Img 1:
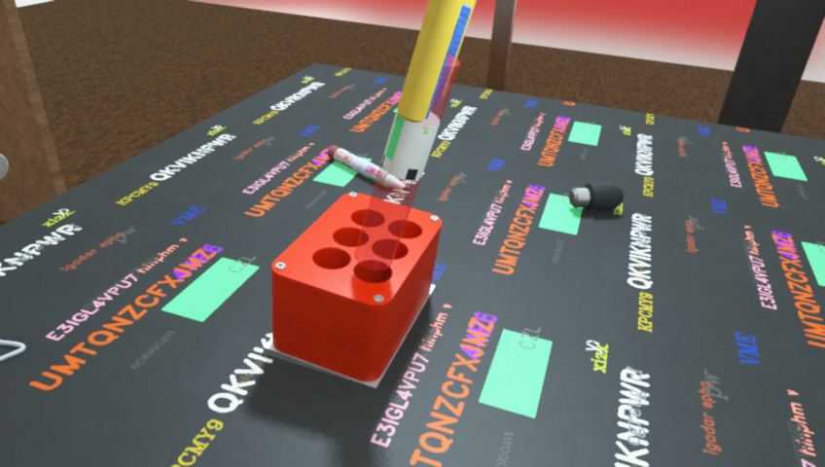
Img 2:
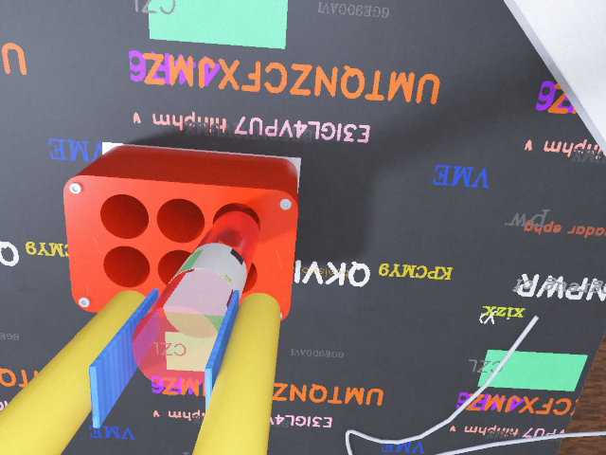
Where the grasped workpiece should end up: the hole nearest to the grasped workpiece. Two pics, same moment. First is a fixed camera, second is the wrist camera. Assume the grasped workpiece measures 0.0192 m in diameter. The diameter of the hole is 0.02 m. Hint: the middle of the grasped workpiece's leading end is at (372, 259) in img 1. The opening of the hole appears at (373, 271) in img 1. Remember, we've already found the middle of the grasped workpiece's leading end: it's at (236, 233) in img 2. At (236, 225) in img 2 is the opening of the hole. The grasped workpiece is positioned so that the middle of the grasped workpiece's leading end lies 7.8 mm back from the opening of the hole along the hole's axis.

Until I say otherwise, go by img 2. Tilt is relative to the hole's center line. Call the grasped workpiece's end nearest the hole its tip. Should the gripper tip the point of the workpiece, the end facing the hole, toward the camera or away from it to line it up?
Toward the camera

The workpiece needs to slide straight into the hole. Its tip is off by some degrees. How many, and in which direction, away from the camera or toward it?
9 degrees, away from the camera.

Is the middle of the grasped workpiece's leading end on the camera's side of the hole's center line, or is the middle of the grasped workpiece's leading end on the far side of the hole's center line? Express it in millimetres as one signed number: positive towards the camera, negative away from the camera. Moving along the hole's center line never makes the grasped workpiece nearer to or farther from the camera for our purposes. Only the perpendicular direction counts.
0

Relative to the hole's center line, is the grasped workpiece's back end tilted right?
No
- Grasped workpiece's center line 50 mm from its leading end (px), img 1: (399, 174)
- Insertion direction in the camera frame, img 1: [-0.12, 0.84, 0.53]
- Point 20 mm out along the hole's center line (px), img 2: (231, 244)
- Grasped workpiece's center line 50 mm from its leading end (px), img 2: (217, 270)
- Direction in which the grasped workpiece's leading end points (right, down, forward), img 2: [0.00, -0.22, 0.98]
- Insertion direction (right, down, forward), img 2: [-0.01, -0.38, 0.93]
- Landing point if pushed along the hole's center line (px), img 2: (238, 226)
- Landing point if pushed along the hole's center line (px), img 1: (371, 271)

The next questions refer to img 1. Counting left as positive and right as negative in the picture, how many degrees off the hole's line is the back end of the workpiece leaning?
-9°

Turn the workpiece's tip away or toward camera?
toward

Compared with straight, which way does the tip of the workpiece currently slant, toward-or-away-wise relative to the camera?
Away from the camera
